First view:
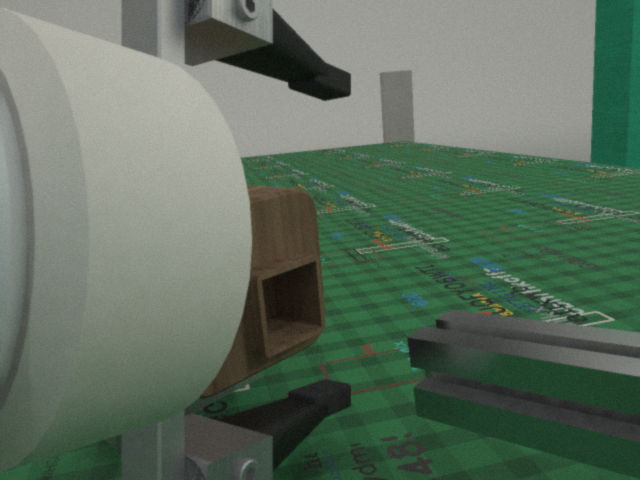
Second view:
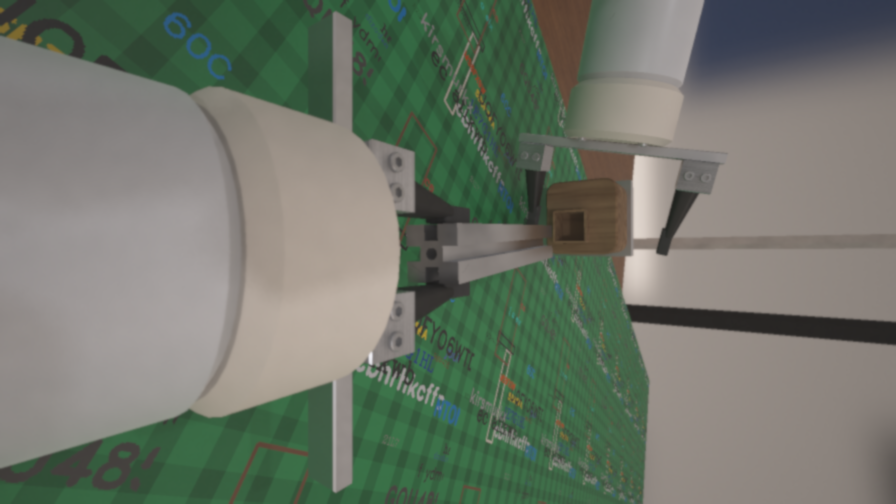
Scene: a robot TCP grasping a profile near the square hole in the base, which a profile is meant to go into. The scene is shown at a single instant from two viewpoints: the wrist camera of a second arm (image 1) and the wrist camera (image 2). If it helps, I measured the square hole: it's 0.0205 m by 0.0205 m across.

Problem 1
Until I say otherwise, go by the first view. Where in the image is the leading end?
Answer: [434, 360]
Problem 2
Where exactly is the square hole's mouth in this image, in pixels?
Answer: [293, 305]
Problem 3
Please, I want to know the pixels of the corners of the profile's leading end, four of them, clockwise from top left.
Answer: [407, 337], [450, 309], [457, 381], [416, 416]
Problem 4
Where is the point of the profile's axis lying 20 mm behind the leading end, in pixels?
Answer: [512, 376]
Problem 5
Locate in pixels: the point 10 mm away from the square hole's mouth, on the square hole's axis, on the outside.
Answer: [319, 312]
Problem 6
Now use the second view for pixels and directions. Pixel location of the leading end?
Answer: [536, 241]
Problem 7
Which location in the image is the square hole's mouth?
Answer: [569, 226]
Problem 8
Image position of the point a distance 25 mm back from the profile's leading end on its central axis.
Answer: [524, 243]
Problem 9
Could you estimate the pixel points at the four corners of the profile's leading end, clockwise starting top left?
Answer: [520, 226], [551, 225], [552, 257], [521, 257]
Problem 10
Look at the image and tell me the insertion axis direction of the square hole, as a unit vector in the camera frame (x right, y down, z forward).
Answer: [0.54, -0.03, 0.84]
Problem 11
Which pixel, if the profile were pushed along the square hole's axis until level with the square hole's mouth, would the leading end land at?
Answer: [554, 241]
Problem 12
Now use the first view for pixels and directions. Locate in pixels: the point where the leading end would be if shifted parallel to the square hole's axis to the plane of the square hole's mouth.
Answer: [322, 327]
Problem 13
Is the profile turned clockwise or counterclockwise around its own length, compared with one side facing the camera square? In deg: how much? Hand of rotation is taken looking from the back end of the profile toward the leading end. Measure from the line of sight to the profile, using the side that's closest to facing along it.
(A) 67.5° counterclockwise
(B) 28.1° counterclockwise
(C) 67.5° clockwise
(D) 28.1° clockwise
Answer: B
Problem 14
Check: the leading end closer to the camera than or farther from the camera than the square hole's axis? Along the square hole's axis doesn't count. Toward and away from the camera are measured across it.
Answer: farther
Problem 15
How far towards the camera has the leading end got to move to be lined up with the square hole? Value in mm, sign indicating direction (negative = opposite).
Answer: 14.2
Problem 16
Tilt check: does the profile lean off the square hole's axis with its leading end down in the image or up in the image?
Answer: down
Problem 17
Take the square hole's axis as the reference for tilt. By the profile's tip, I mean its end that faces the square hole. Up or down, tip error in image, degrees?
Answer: Down 4.9°
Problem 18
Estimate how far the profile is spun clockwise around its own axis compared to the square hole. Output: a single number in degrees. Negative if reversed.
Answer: 0.0
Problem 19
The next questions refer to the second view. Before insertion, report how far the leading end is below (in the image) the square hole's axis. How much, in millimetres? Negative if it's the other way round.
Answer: 11.2
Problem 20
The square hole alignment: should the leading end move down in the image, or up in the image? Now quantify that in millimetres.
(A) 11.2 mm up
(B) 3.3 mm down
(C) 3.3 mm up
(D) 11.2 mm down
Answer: A
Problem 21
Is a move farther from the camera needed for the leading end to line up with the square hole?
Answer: no
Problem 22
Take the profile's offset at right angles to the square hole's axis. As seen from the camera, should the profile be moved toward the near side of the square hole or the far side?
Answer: near
